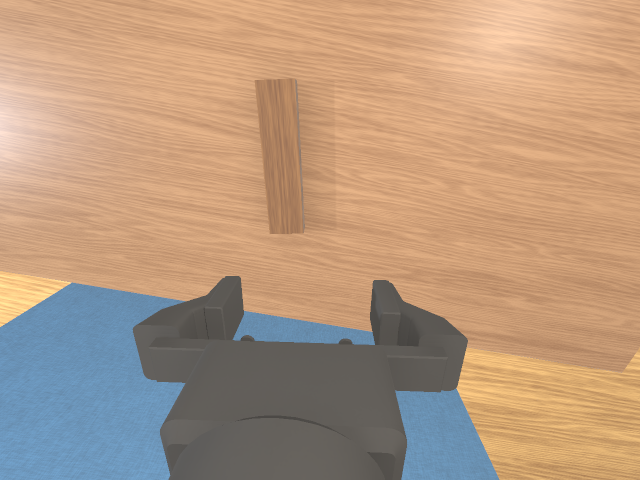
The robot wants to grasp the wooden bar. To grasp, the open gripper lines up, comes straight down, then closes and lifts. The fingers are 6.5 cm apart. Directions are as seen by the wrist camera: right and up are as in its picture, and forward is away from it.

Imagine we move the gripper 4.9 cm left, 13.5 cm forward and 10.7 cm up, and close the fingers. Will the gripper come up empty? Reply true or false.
true
